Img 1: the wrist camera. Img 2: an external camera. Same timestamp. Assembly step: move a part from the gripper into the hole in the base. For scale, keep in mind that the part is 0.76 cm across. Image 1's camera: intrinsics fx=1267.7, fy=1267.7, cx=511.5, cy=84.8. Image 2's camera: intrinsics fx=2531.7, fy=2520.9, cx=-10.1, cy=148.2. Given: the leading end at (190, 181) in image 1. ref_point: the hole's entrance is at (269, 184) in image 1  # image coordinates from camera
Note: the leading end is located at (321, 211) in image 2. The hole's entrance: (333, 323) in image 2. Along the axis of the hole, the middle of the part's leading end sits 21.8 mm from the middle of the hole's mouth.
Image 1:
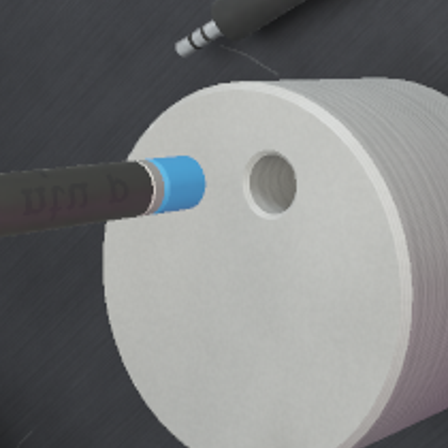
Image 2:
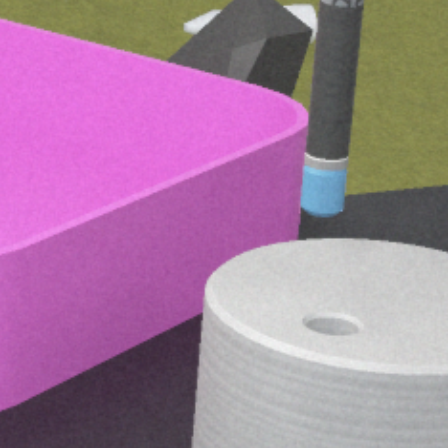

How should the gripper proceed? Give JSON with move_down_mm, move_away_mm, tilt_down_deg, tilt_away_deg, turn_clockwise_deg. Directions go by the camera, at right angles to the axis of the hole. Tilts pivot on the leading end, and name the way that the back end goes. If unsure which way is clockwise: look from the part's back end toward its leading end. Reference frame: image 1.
{"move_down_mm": 2.0, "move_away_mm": 4.0, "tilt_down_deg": 0, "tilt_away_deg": 0, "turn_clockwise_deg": 0}
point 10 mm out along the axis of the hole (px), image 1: (226, 190)
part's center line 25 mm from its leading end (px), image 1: (47, 199)
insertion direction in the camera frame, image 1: [0.48, -0.02, 0.88]
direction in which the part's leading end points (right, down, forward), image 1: [0.48, -0.02, 0.88]
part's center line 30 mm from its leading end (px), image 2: (337, 48)
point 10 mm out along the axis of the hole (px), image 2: (338, 271)
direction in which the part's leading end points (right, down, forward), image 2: [-0.05, 0.95, 0.32]
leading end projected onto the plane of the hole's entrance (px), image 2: (310, 325)
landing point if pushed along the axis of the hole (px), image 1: (288, 169)
